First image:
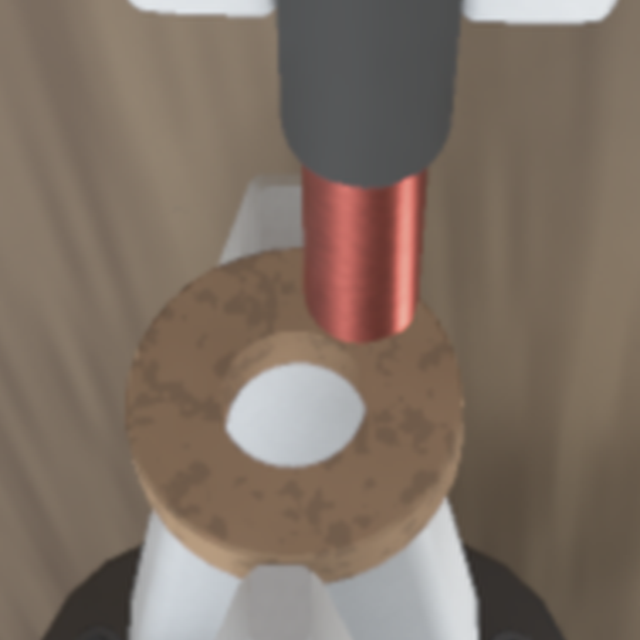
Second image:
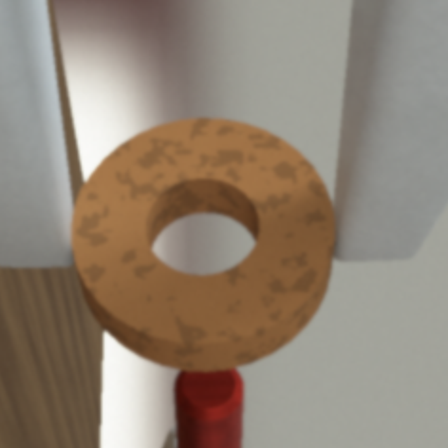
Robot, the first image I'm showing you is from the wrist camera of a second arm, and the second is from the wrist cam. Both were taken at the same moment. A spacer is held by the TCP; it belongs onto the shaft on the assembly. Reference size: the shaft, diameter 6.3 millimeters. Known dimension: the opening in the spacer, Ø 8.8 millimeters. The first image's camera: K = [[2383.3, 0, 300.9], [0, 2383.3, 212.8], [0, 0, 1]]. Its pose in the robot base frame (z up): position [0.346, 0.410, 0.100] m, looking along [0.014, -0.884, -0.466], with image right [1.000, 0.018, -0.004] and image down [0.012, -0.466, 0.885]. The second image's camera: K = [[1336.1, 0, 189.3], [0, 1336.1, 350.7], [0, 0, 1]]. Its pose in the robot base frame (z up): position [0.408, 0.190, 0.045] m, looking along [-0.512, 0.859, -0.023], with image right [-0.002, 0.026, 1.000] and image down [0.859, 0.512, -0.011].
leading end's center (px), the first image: (292, 397)
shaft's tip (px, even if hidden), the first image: (361, 297)
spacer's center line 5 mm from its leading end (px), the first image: (297, 428)
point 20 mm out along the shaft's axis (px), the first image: (357, 439)
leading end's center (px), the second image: (204, 259)
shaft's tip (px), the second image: (208, 384)
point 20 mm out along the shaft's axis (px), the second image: (207, 260)
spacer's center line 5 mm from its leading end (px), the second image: (202, 225)
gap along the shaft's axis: 0.0141 m
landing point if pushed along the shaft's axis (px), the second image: (206, 345)
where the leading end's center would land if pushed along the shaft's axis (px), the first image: (289, 293)
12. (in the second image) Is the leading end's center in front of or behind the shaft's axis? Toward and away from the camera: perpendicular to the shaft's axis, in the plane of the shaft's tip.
behind
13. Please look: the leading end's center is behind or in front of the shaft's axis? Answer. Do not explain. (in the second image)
behind
